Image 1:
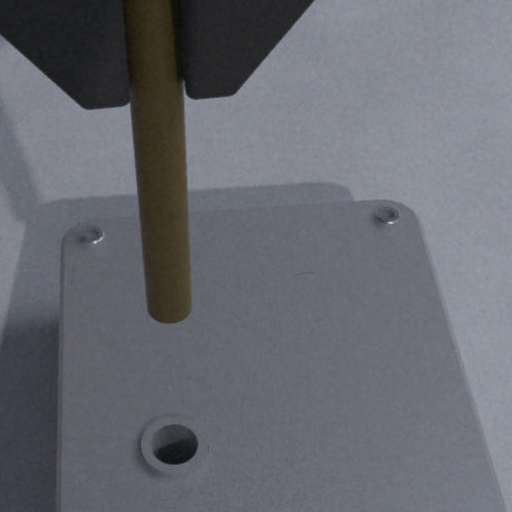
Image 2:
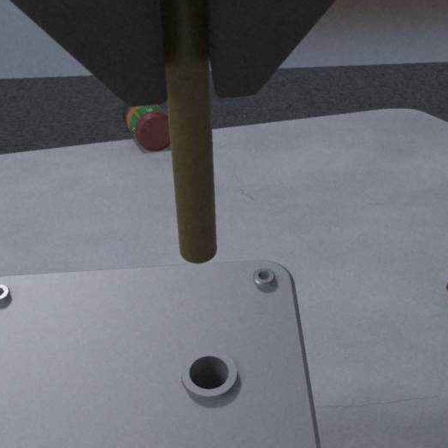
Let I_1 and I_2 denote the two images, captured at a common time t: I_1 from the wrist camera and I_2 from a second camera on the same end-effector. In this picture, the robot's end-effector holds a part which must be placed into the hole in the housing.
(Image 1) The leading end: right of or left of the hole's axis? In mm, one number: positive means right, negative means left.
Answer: +1
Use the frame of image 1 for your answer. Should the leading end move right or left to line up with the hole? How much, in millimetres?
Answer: left, 1 mm
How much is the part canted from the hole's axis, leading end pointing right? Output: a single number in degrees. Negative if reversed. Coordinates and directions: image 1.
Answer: 0
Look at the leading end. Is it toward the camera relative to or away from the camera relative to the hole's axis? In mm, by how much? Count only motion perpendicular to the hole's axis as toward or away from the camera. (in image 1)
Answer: toward, 1 mm
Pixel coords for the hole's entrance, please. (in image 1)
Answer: (174, 444)
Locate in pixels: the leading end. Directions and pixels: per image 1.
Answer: (169, 306)
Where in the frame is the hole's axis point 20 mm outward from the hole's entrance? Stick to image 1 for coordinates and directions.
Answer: (168, 355)
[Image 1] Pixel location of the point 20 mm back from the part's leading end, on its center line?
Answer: (162, 185)
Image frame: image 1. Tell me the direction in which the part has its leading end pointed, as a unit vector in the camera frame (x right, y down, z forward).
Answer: [0.08, 0.70, 0.71]
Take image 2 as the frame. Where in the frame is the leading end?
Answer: (198, 249)
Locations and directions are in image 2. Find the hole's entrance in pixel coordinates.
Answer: (208, 372)
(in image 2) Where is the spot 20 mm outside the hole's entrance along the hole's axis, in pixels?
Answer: (204, 296)
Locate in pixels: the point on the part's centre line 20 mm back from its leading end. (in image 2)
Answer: (191, 146)
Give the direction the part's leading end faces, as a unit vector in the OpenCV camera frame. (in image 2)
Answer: [0.08, 0.70, 0.71]
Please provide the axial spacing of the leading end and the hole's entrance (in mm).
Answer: 30 mm
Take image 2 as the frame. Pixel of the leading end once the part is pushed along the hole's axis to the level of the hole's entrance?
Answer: (205, 369)
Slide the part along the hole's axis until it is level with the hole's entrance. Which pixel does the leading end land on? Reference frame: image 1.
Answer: (178, 447)
